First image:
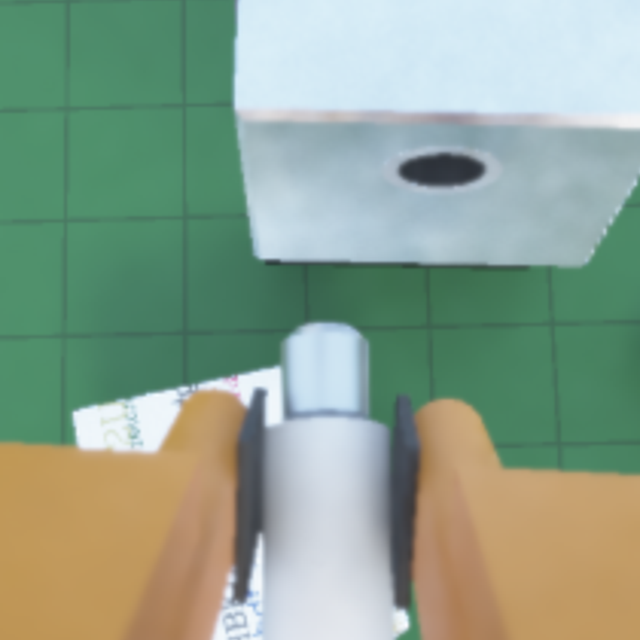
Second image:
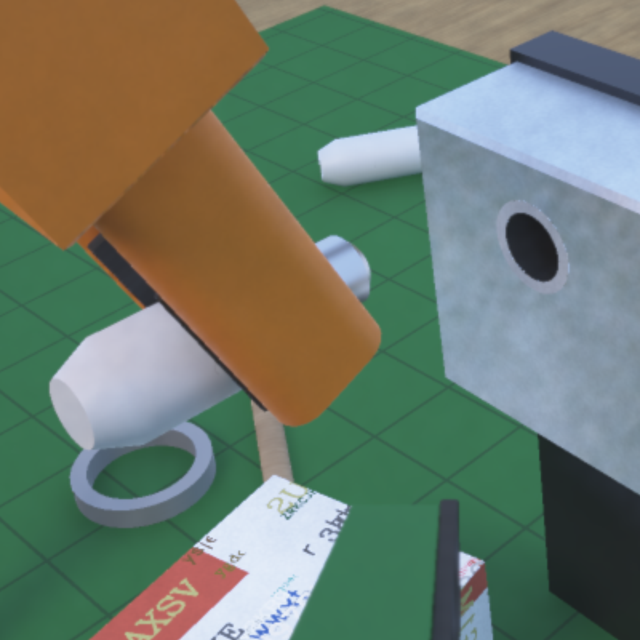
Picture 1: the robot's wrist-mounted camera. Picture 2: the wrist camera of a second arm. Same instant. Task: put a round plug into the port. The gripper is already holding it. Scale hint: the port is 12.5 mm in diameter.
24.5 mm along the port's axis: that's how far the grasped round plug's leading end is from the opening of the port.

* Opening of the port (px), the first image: (441, 170)
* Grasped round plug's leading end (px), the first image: (324, 332)
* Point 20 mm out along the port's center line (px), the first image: (440, 307)
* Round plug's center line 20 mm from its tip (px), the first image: (326, 476)
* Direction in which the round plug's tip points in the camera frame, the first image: [0.00, -0.98, 0.21]
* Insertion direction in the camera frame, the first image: [0.03, -0.98, 0.18]
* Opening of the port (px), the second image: (531, 247)
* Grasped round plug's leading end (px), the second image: (354, 265)
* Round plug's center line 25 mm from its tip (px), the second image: (226, 332)
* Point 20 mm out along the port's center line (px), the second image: (440, 298)
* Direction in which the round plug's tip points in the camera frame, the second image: [0.70, -0.39, 0.60]
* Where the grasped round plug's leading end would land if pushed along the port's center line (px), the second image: (466, 207)
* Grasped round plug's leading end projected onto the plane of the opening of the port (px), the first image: (328, 163)
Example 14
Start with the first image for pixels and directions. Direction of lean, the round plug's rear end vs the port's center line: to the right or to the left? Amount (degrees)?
2.2° right
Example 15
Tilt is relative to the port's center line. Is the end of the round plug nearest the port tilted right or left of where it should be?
left
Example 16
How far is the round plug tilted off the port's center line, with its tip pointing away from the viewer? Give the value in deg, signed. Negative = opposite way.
1.2
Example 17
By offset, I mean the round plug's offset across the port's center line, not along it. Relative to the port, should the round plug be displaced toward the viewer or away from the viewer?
Away from the viewer
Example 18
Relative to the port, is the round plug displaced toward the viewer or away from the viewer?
Toward the viewer
